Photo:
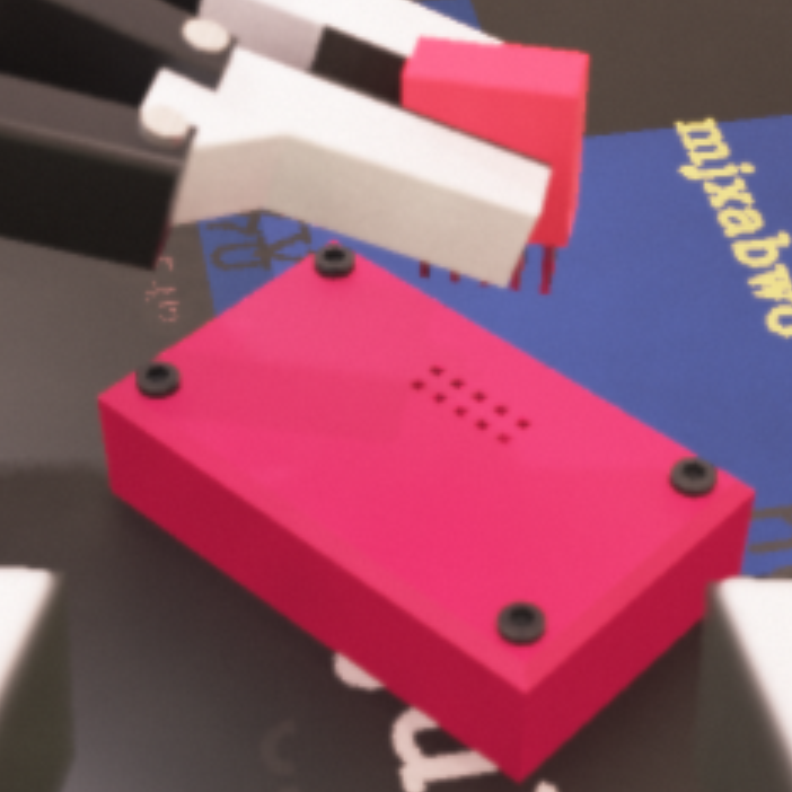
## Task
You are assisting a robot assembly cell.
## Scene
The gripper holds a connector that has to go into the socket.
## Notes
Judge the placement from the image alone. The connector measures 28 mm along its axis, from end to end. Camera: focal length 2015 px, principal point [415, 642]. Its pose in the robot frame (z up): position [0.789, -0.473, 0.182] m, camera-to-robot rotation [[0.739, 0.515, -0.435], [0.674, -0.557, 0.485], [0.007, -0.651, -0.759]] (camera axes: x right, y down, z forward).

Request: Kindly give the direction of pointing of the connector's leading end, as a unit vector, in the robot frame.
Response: [0.00, 0.00, -1.00]

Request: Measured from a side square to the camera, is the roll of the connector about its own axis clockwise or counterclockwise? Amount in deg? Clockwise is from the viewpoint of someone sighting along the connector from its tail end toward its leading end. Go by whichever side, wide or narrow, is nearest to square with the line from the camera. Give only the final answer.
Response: clockwise, 8 degrees

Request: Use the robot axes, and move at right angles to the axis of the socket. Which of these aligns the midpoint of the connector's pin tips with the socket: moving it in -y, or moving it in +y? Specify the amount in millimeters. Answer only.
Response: -y, 1.9 mm

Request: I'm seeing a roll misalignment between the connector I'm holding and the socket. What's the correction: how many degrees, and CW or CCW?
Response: 31° CW

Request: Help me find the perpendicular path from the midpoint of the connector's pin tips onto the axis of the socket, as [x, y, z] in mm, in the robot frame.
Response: [-0.3, -1.9, 0.0]

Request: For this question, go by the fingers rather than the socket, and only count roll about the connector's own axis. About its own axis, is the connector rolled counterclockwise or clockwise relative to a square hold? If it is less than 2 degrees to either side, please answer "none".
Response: none

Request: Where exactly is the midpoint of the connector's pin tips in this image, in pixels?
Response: [487, 273]

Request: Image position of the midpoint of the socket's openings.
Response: [470, 403]

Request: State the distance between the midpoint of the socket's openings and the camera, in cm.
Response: 24.8 cm

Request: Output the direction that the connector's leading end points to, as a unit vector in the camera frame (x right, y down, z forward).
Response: [-0.01, 0.65, 0.76]

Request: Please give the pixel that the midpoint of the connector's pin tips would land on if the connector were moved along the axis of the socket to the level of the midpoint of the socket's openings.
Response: [482, 396]

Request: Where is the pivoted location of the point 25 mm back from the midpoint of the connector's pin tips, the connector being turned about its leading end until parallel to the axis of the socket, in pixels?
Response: [495, 87]

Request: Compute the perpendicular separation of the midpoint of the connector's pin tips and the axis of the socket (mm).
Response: 1.9 mm
